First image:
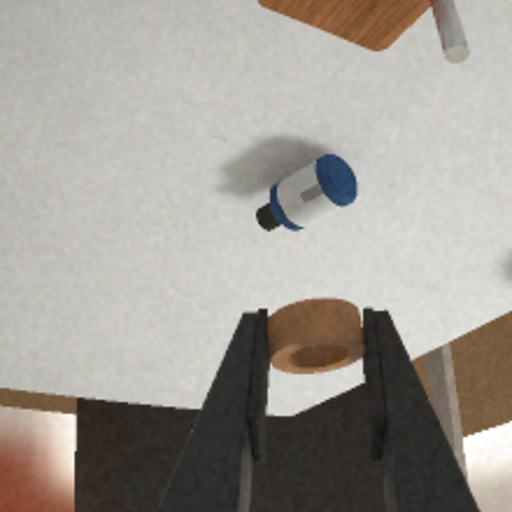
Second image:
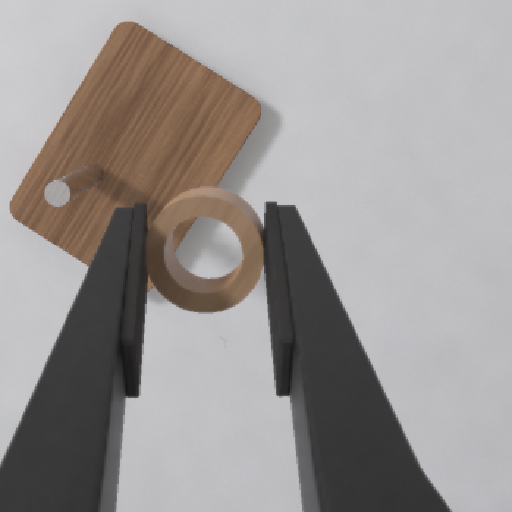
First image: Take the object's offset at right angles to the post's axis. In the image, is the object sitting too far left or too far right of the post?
Left
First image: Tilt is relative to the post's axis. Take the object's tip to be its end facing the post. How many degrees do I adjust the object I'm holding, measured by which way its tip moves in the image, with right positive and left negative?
4°
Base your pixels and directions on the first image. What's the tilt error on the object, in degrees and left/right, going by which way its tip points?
4° left
